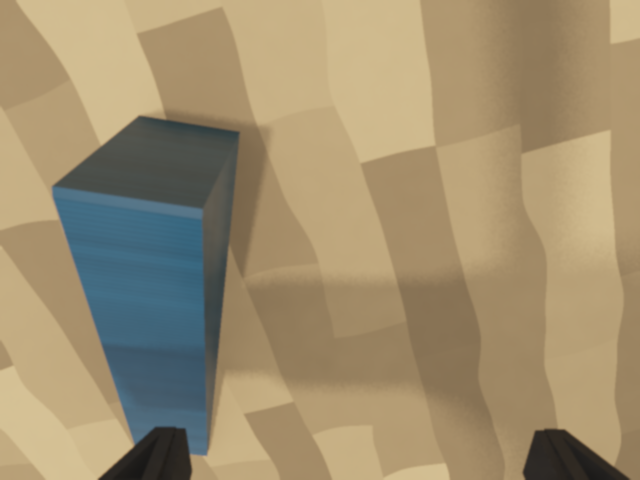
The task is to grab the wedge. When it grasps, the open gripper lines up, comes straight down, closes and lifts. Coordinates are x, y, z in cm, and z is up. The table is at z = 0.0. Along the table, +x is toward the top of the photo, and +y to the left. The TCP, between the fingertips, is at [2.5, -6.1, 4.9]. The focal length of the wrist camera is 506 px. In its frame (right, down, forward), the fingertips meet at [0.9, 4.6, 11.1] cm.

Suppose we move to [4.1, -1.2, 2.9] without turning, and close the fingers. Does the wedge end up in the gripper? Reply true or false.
true

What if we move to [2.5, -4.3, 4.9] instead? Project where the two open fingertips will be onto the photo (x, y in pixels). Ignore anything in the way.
[106, 449] and [445, 451]

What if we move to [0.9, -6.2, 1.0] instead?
[227, 376] and [472, 377]

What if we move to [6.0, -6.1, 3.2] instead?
[188, 269] and [529, 272]
